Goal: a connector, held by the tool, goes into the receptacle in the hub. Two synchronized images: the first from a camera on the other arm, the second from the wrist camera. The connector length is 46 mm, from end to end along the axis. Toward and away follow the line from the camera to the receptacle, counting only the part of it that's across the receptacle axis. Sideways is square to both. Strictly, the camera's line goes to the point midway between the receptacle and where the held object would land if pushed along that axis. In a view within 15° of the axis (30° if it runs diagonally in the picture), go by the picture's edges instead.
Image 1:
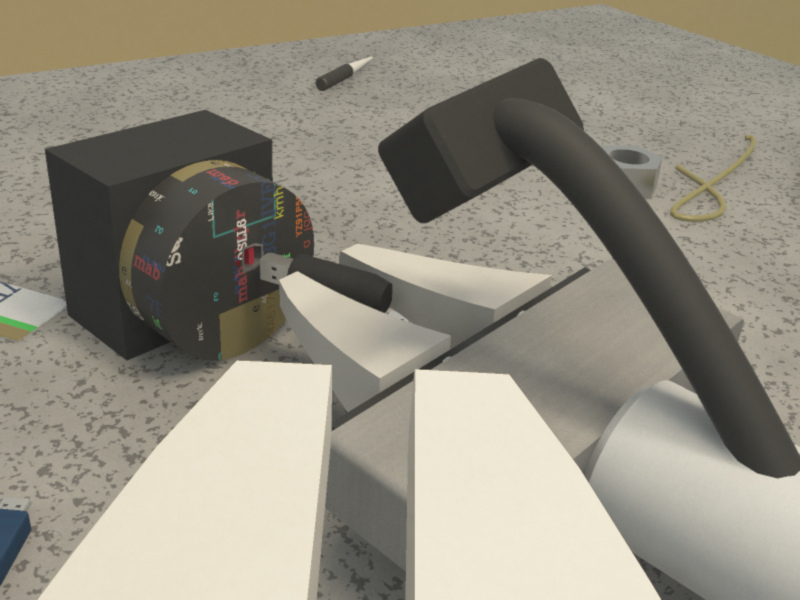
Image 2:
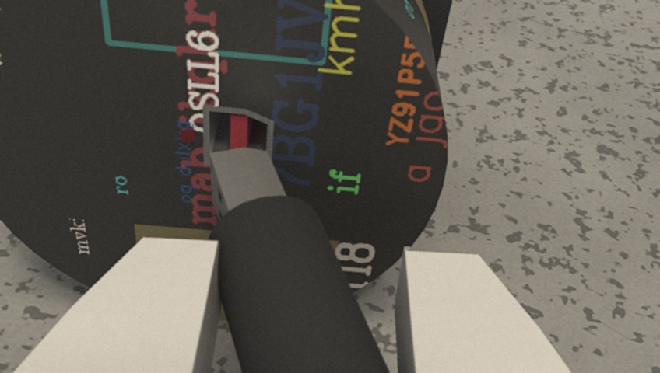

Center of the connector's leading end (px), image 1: [265, 264]
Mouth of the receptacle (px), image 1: [252, 256]
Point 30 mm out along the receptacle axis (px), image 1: [310, 289]
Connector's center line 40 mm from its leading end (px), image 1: [370, 293]
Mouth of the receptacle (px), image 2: [238, 139]
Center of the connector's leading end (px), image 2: [239, 171]
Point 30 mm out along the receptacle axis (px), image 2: [204, 315]
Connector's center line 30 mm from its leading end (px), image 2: [309, 362]
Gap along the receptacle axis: 5.8 mm
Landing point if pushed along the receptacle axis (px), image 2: [243, 144]
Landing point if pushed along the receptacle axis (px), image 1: [254, 258]

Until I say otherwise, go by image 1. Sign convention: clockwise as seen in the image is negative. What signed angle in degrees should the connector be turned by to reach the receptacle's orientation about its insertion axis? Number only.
-3

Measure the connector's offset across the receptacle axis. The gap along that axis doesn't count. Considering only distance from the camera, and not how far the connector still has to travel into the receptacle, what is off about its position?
It is too far from the camera

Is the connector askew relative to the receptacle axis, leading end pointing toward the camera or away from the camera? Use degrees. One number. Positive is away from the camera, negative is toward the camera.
-15

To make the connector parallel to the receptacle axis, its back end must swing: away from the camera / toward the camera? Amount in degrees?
Toward, 15 deg

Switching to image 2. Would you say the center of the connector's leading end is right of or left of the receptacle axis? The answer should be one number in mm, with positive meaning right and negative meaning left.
0.9

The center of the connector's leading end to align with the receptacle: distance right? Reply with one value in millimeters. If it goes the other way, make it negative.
-0.9
